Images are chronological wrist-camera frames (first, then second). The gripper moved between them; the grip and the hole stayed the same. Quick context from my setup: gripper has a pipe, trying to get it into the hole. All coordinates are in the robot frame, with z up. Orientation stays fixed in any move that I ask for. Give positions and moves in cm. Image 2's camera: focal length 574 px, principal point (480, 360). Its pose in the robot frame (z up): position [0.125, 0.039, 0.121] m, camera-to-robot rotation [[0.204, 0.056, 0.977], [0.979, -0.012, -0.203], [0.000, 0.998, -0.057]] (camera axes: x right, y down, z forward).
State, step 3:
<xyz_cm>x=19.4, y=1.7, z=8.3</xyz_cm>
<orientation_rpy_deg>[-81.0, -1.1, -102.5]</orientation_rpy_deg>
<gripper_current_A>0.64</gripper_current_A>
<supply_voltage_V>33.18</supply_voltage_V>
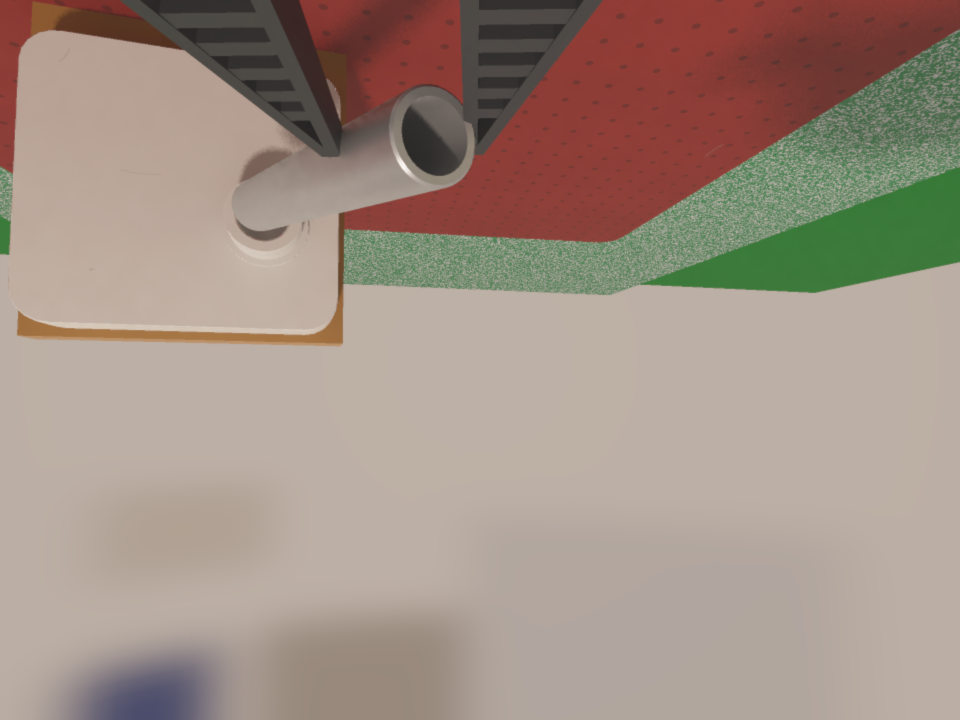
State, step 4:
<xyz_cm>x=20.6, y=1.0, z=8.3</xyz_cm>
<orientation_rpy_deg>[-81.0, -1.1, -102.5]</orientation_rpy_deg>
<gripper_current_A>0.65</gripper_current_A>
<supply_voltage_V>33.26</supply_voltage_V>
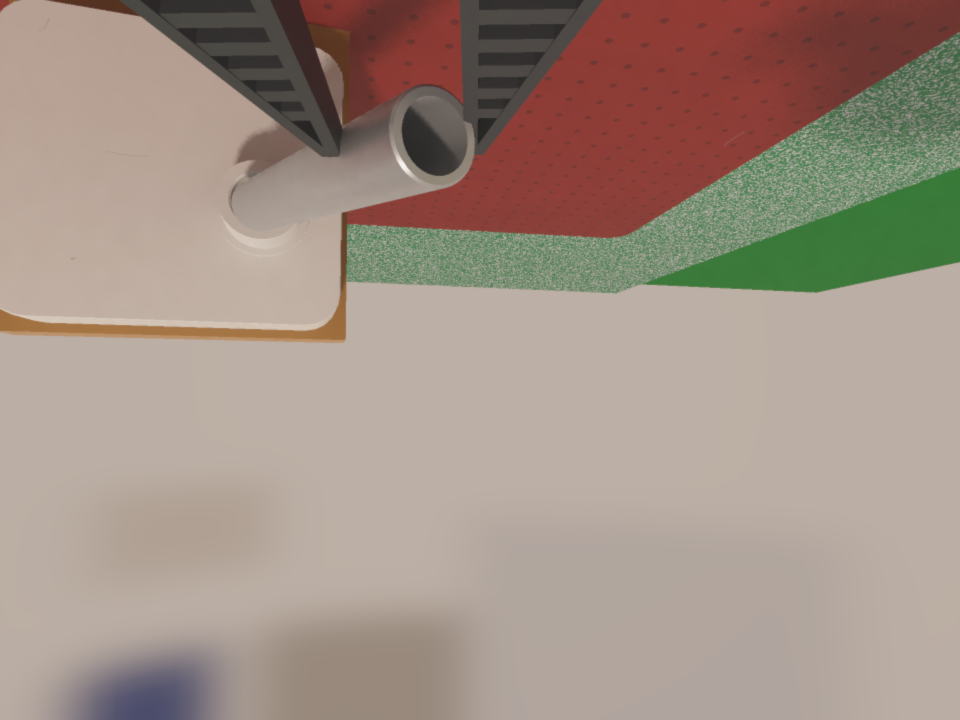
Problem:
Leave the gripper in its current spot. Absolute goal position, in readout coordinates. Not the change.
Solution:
x=20.6, y=1.0, z=8.3
